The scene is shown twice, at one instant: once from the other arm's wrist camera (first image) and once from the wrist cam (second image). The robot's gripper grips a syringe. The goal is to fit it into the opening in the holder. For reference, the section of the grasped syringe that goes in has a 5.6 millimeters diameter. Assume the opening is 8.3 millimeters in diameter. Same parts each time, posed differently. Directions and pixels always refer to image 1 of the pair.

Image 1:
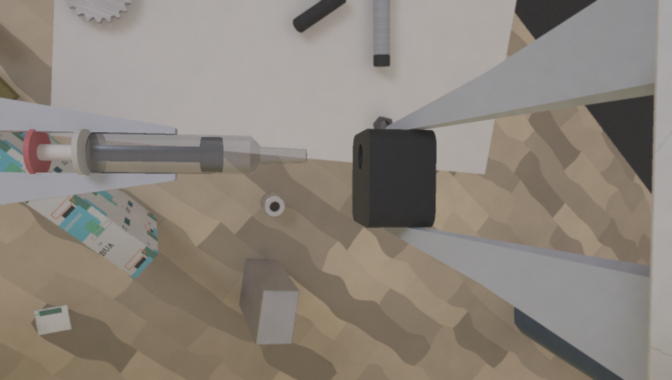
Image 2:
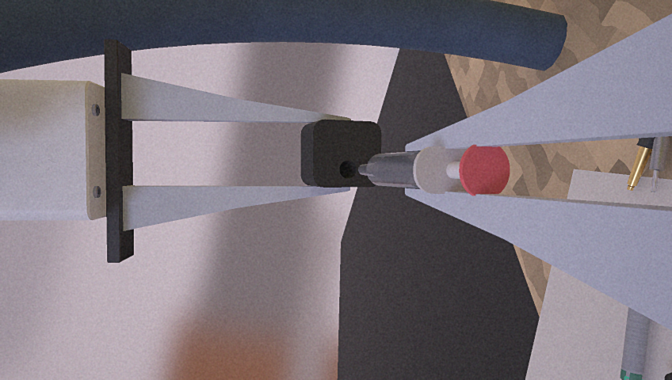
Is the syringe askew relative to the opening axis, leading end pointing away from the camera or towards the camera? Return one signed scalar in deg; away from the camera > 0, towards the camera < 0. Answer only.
0.0
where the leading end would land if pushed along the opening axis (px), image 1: (360, 156)

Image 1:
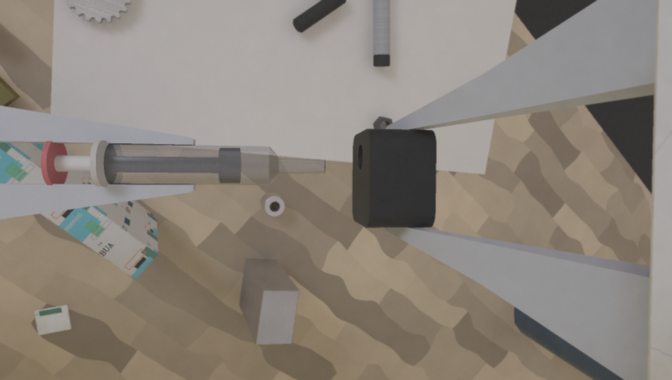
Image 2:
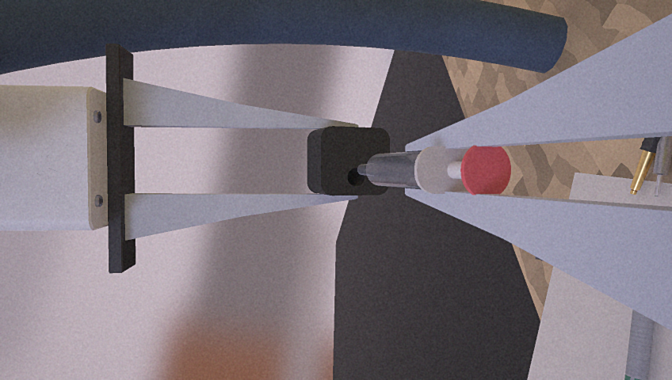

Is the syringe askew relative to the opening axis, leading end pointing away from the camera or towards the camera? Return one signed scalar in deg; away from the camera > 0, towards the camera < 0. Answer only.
0.0
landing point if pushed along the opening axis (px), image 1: (361, 166)

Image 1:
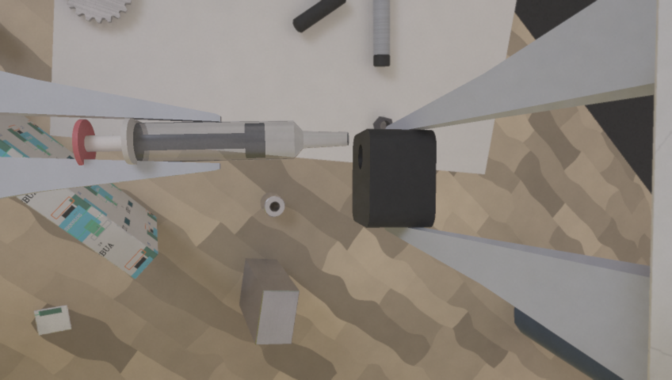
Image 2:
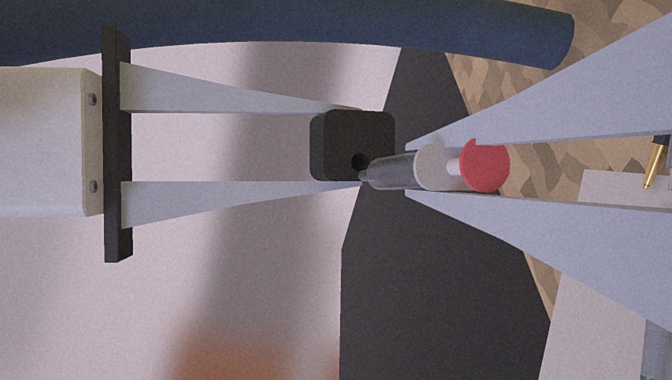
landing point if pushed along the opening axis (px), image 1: (360, 139)

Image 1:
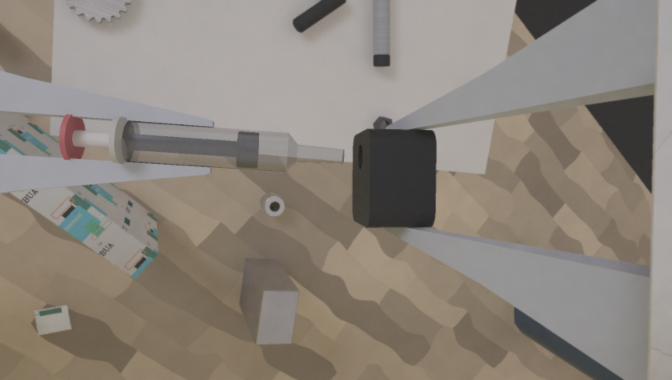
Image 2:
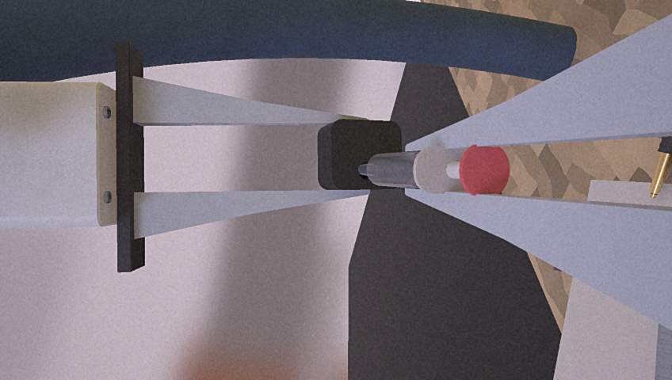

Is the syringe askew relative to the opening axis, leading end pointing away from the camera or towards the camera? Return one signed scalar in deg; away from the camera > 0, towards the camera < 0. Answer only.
-0.8
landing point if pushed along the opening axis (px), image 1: (362, 156)

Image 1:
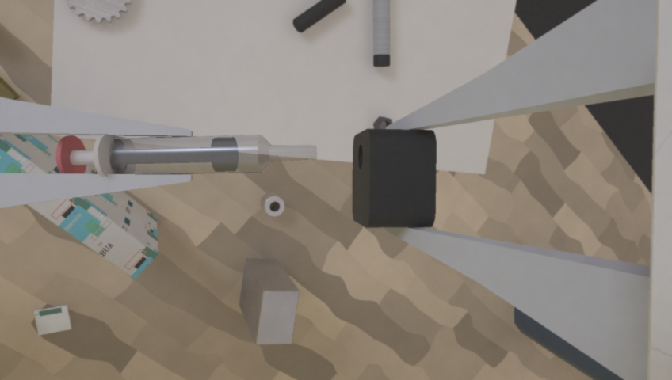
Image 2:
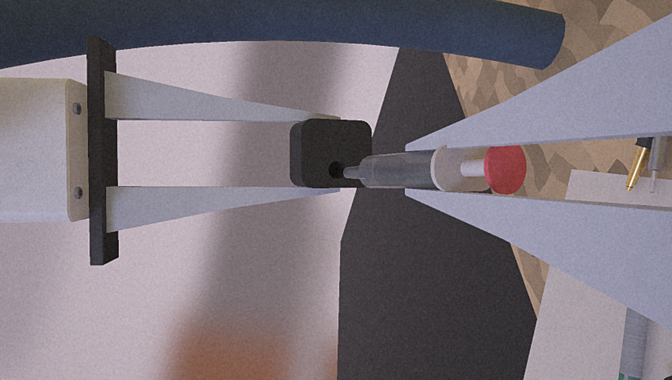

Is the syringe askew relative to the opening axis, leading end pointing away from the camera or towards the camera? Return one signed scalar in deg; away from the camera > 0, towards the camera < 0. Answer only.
-10.1
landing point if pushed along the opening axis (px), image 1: (360, 153)
